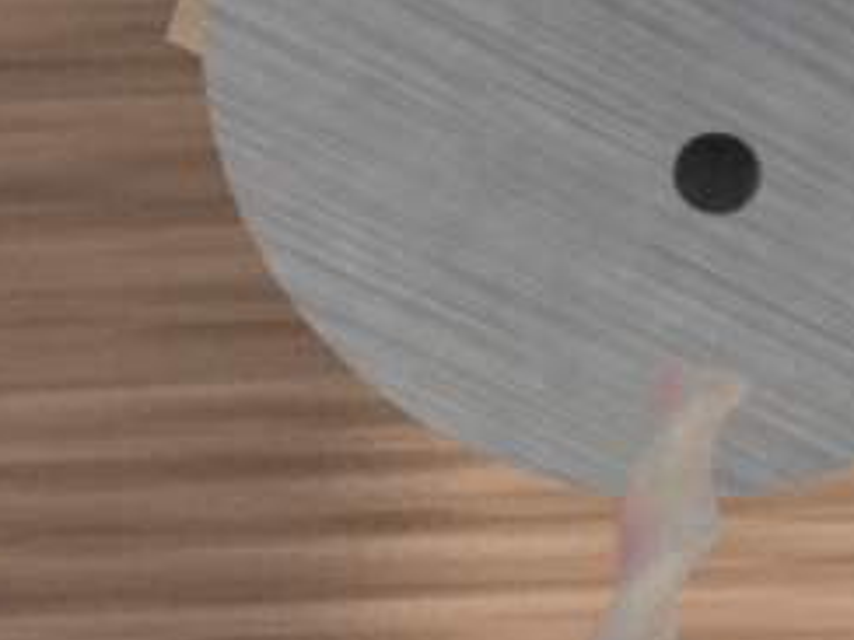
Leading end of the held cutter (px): (701, 385)
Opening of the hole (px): (716, 174)
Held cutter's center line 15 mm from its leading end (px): (671, 517)
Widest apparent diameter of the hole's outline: 88 px
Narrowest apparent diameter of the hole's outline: 82 px
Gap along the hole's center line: 33.9 mm
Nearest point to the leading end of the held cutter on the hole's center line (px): (683, 423)
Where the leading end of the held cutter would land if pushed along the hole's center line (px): (733, 137)

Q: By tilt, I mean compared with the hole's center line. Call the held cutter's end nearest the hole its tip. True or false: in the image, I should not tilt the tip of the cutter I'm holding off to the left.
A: False

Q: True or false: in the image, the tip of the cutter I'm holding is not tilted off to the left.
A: True

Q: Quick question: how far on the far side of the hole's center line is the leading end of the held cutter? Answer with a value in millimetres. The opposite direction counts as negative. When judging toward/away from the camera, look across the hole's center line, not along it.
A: -3.1
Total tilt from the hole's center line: 3 degrees
